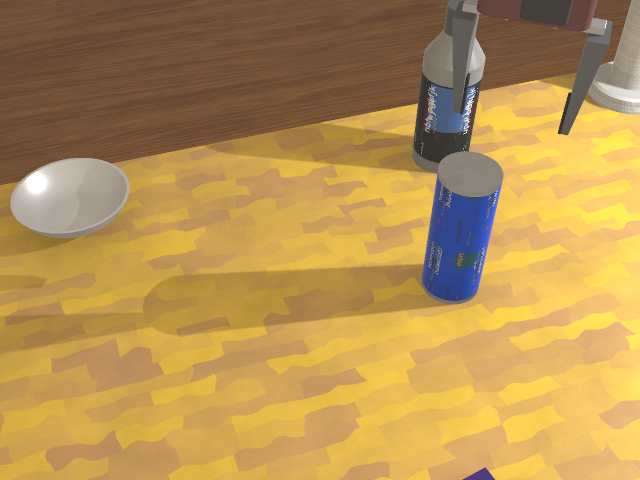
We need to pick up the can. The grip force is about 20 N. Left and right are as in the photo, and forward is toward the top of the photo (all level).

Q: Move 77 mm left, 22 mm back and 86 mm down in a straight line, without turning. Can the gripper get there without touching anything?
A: No
